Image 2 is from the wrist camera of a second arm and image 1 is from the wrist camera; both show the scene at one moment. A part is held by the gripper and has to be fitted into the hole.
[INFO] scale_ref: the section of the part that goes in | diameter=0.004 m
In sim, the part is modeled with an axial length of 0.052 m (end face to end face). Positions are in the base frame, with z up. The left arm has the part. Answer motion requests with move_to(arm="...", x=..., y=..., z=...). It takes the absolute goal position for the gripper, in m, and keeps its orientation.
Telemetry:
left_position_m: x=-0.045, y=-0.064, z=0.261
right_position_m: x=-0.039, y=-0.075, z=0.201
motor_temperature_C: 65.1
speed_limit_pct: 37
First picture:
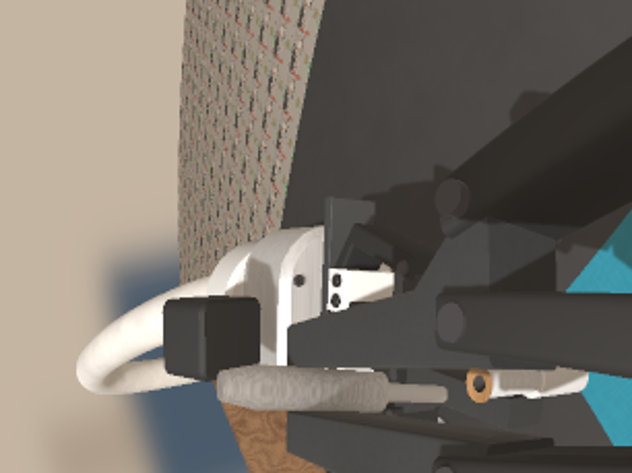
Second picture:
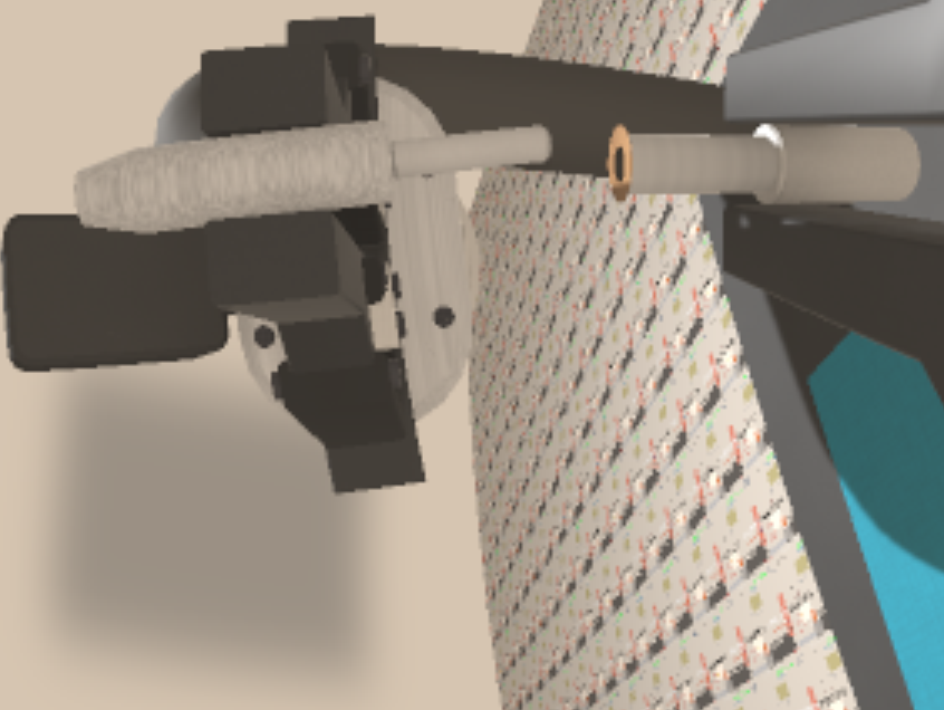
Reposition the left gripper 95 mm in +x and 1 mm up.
move_to(arm="left", x=0.050, y=-0.064, z=0.262)
